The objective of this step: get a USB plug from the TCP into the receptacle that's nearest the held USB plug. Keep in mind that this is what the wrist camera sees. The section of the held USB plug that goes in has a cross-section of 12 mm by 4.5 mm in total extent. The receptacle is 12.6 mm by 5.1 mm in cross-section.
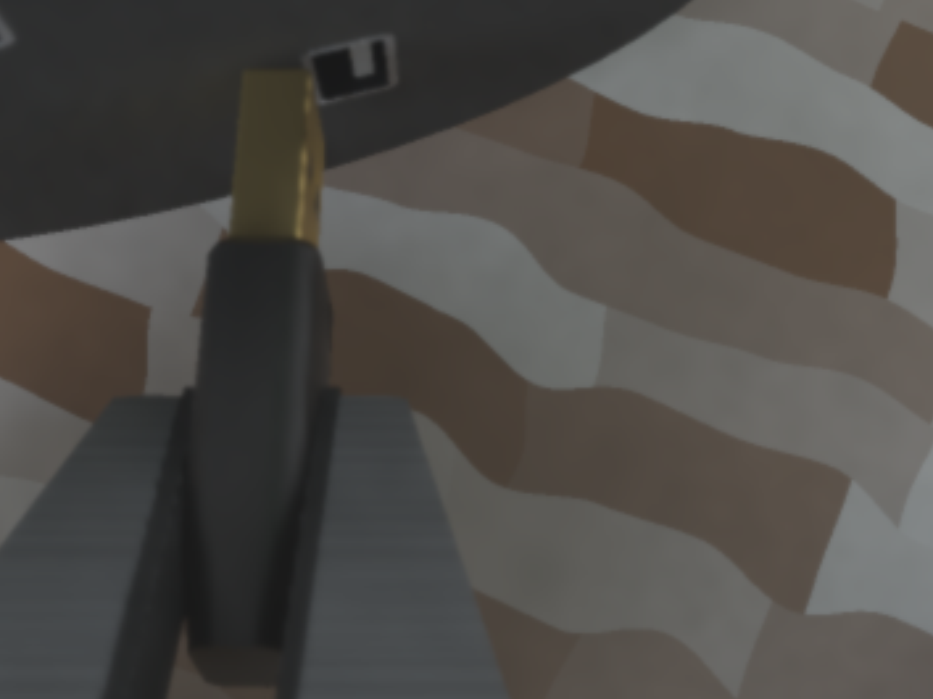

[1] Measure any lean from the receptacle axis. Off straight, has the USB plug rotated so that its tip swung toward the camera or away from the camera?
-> Away from the camera
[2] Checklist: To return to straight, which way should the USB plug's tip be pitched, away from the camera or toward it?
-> The tip should be pitched 13° toward the camera.
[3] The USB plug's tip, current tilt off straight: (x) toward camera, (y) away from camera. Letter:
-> y
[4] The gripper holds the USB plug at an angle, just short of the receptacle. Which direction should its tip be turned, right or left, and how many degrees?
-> Left, 14 degrees
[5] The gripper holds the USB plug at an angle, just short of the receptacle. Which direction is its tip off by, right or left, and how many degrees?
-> Right, 14 degrees
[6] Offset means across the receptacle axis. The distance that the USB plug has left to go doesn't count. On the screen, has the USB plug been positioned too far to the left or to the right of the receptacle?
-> It has been positioned too far to the left.
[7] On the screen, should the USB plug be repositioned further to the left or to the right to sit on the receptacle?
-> It should be repositioned further to the right.
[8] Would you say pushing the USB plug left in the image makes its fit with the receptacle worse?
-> Yes
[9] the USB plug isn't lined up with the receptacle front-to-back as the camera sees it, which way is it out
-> forward, toward the camera
